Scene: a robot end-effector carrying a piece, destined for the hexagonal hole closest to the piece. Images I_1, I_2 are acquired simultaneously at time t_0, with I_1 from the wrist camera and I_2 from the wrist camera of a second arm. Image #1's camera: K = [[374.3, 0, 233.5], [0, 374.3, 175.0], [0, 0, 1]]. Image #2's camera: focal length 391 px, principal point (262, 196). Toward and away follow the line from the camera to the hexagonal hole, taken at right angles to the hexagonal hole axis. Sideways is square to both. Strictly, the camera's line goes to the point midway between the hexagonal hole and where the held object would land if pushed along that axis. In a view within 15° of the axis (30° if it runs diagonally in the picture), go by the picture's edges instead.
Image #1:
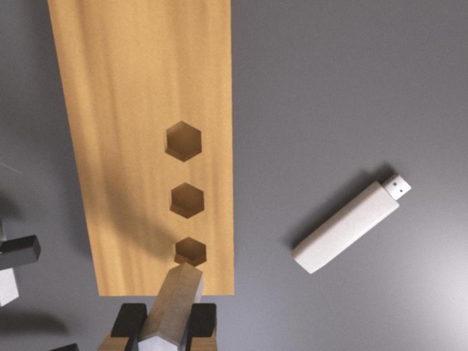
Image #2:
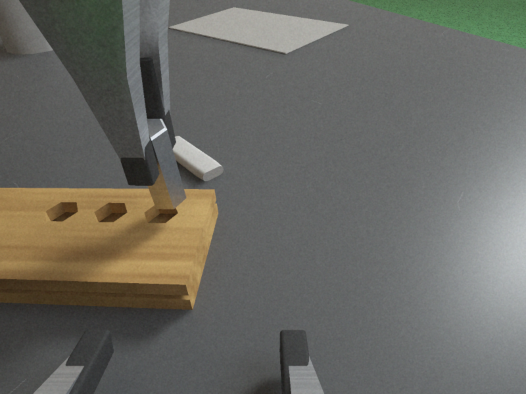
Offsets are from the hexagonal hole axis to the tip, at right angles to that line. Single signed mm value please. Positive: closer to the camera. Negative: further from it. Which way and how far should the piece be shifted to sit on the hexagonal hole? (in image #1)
5

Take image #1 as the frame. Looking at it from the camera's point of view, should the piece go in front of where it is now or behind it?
front

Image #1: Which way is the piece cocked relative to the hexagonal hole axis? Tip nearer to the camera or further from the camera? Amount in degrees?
Nearer, 1°

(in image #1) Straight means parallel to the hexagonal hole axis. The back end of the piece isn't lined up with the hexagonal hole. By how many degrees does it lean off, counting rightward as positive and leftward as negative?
-7°

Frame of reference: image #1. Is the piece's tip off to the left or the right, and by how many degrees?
The right, 7°

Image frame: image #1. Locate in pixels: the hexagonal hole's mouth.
(189, 253)

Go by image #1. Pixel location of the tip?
(187, 277)

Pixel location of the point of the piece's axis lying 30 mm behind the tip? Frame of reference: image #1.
(159, 349)

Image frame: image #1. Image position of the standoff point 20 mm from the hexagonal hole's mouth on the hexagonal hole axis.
(182, 291)

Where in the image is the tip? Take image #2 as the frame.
(169, 198)

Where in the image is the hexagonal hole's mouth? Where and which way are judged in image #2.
(161, 212)

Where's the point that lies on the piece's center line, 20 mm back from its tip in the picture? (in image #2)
(155, 156)

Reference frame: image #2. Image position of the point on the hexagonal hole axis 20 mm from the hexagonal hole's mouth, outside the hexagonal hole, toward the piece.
(148, 169)

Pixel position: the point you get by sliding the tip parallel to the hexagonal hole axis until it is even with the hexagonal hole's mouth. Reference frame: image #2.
(173, 213)

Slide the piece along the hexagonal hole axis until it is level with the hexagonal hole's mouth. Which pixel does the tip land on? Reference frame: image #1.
(189, 265)
